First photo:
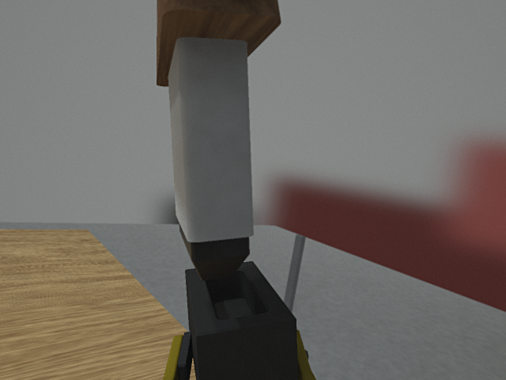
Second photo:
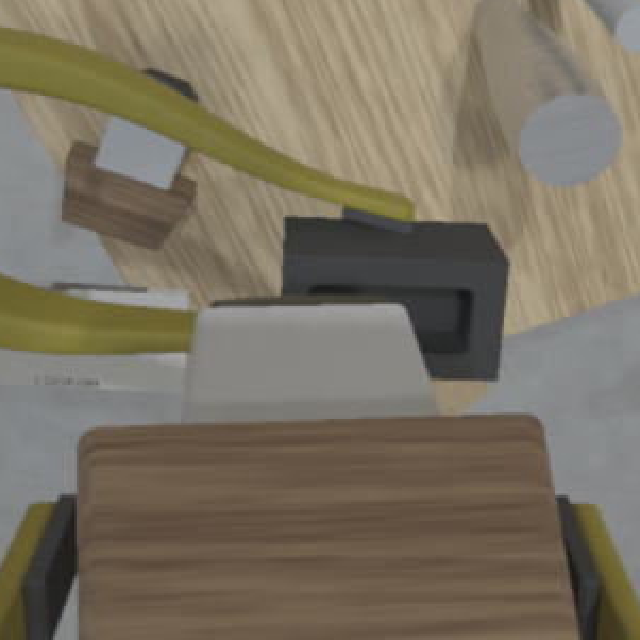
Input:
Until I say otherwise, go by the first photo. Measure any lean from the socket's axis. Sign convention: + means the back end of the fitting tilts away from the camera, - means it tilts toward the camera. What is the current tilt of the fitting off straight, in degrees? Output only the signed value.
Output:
+2
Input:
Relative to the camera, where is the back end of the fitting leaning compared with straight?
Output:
Away from the camera
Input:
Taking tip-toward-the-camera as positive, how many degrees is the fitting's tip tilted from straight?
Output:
2 degrees
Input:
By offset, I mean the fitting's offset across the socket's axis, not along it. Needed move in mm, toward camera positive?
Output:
-19.0 mm
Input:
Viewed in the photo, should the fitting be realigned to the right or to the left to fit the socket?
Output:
Right
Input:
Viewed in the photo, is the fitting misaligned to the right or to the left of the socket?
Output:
Left
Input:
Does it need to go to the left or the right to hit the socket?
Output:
right
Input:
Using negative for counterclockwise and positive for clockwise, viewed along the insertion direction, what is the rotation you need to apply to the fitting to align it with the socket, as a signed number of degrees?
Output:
+2°
